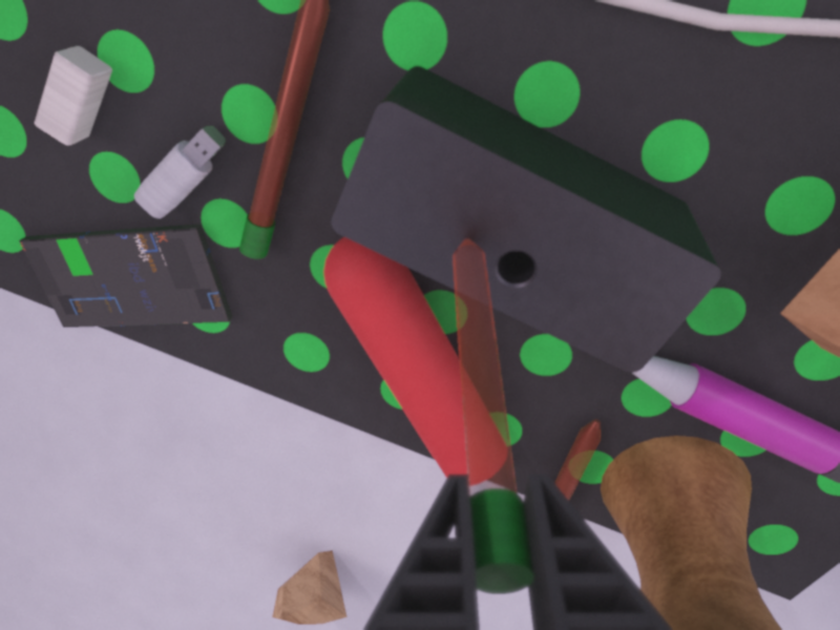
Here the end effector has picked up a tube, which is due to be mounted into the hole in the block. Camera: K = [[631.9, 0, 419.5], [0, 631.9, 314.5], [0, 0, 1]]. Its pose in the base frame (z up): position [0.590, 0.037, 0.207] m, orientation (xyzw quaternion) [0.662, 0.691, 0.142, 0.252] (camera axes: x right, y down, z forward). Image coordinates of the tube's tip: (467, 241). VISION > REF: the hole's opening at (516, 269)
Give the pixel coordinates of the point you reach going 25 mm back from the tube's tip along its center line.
(472, 297)

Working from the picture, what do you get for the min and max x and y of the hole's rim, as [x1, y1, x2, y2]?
[497, 252, 534, 285]

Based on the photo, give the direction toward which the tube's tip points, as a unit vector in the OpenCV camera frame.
[0.00, -0.65, 0.76]

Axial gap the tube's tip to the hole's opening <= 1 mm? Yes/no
yes

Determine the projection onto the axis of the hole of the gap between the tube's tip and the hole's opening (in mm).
0.4

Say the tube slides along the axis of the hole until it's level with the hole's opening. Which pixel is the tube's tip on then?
(467, 241)

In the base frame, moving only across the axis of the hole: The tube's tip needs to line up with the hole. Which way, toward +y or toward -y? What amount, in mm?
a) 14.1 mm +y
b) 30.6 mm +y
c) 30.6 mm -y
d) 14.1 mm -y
a

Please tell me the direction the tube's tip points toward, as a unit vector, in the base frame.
[-0.14, -0.16, -0.98]

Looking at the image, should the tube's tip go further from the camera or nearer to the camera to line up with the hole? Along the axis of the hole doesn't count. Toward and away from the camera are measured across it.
further

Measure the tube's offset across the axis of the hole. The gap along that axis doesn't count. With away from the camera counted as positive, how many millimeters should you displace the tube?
6.7 mm

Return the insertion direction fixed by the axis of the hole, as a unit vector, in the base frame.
[0.00, 0.00, -1.00]

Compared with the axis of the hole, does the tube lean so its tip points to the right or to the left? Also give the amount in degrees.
10° left

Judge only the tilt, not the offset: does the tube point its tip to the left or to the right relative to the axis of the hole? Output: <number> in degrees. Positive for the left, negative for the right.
10

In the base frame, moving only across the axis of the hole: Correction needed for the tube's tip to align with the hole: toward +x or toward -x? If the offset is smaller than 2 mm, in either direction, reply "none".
+x

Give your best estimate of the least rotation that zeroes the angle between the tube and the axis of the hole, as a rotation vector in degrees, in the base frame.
[9, -8, 0]

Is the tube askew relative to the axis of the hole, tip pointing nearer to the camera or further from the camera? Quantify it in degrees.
7° nearer

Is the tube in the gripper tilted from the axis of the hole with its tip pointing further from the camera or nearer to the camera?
nearer

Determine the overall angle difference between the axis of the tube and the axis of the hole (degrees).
12
